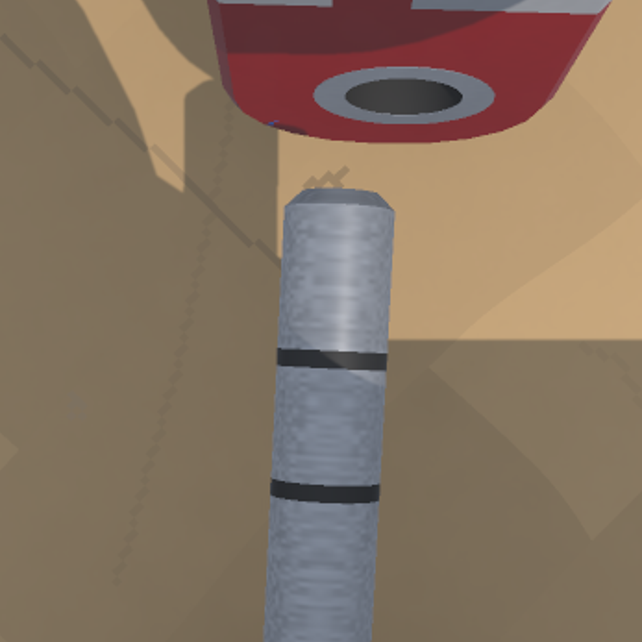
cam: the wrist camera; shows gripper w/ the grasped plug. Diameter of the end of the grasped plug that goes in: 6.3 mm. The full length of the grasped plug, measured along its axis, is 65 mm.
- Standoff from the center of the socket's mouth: 6.8 mm
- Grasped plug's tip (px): [340, 192]
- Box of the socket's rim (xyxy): [345, 77, 462, 114]
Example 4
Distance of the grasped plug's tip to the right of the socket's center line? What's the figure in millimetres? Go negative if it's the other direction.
-3.5
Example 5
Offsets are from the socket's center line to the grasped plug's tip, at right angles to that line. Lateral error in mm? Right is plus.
-3.5 mm
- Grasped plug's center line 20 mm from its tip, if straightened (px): [328, 543]
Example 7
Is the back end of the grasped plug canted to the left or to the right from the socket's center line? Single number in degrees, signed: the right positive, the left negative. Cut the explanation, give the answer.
-1
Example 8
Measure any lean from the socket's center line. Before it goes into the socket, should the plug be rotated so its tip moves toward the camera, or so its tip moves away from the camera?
It should be rotated so its tip moves away from the camera.
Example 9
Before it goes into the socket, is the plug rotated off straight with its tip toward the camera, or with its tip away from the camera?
It's rotated with its tip toward the camera.
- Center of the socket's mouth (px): [403, 97]
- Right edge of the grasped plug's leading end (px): [379, 194]
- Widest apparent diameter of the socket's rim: 118 px
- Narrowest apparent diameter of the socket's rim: 37 px
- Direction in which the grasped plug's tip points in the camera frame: [0.05, -1.00, -0.09]
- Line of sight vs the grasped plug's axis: 83 degrees
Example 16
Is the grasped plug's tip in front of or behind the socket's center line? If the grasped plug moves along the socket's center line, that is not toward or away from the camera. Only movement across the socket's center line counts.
In front
